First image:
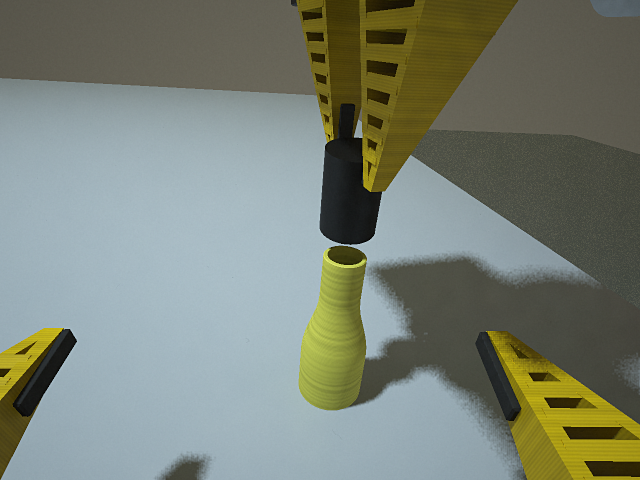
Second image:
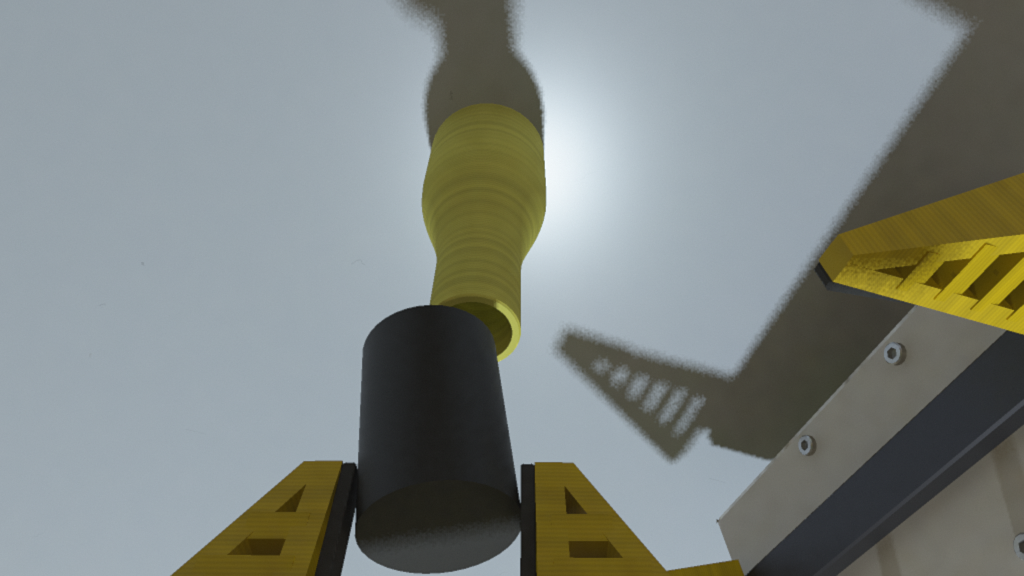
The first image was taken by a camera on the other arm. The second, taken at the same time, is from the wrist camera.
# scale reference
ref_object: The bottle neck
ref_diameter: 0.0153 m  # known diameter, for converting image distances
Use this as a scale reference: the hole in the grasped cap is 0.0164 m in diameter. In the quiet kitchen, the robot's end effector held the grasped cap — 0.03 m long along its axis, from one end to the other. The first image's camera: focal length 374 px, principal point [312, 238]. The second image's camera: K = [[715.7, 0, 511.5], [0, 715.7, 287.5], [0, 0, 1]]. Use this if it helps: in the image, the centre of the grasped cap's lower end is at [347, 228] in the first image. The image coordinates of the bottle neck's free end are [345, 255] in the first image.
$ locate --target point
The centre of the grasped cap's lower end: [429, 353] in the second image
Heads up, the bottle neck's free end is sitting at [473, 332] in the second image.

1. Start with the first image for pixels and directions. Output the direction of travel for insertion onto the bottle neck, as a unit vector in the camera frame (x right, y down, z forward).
[-0.07, 0.89, 0.46]
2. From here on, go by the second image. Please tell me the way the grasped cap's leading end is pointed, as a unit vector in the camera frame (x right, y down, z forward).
[-0.13, -0.64, 0.76]
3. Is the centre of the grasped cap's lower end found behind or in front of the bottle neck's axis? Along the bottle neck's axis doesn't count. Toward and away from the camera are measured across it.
in front
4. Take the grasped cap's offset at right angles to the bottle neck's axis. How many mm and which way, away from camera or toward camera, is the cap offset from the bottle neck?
1.4 mm toward the camera.
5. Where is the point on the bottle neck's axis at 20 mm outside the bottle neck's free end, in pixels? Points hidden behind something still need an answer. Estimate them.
[465, 425]
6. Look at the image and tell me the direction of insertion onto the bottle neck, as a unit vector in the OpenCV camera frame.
[0.01, -0.59, 0.80]
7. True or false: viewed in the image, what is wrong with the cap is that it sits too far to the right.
False
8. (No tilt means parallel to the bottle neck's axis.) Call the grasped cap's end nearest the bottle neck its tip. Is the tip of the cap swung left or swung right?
It's swung left.
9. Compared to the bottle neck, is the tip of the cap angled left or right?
Left.
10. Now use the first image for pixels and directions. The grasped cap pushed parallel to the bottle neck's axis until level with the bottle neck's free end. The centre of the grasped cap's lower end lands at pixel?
[344, 246]
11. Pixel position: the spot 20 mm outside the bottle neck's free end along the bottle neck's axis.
[351, 202]
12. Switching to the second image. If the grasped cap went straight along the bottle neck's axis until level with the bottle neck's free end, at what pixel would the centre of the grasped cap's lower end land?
[434, 321]
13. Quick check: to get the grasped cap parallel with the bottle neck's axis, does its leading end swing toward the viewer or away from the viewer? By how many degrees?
away, 3 degrees
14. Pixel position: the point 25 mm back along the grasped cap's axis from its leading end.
[437, 495]
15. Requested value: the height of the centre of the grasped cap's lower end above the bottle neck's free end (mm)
7.5 mm
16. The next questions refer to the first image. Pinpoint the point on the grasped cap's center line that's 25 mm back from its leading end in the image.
[355, 163]
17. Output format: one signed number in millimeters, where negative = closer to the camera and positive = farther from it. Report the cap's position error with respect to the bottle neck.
6.5
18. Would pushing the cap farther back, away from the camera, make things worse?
Yes
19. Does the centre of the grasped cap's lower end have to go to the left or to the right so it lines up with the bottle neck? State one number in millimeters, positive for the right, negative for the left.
0.5
